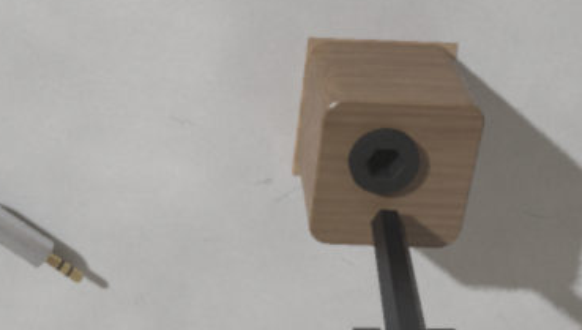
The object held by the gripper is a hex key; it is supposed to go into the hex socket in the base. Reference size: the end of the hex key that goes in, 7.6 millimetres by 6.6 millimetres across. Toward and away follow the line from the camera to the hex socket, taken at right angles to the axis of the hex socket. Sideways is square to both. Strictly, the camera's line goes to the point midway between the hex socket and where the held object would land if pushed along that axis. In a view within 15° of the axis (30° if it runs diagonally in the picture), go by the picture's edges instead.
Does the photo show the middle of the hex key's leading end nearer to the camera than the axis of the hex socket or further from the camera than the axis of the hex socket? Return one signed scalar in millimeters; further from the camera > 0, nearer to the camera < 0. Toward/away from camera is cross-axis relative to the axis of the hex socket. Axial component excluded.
14
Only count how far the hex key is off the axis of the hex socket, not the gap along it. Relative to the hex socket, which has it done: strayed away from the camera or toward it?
away
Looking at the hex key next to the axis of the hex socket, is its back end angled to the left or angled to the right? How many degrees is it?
3° left
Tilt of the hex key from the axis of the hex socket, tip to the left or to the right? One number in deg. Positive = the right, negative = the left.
3
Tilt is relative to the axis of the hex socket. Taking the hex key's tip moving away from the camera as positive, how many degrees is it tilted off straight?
10°
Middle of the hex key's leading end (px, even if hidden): (387, 221)
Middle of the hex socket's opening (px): (384, 164)
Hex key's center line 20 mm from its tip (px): (393, 260)
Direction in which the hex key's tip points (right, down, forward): [0.13, -0.39, 0.91]
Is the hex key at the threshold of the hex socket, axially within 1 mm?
Yes
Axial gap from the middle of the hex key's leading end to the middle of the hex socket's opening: 1 mm
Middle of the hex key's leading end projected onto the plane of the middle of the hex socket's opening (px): (386, 219)
